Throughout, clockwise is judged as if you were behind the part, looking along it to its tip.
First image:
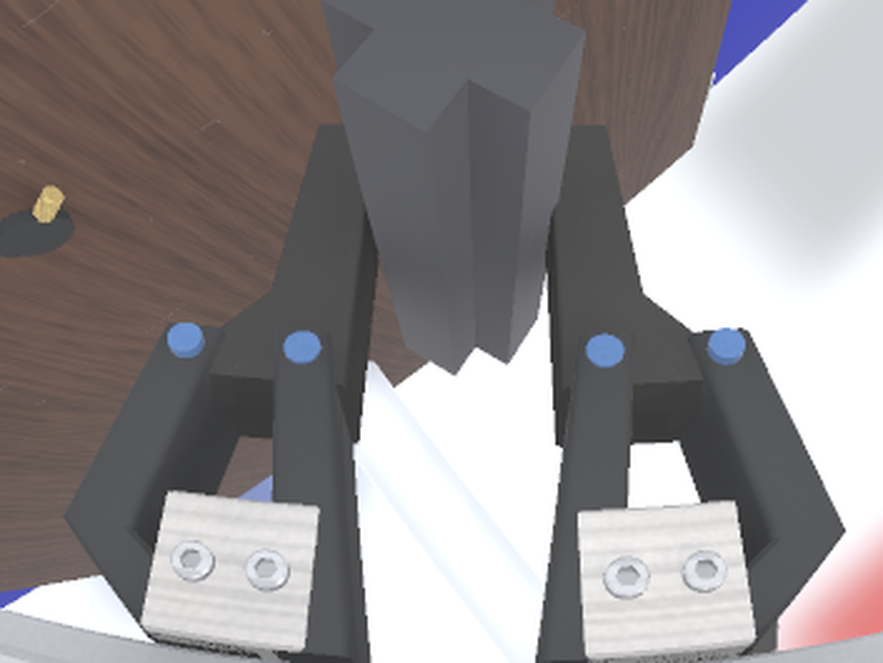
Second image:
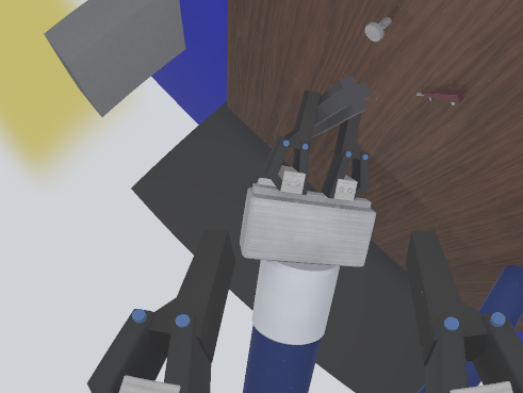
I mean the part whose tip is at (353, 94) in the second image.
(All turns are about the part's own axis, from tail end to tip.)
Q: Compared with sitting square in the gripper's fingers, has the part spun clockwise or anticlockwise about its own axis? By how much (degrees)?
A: 32° clockwise
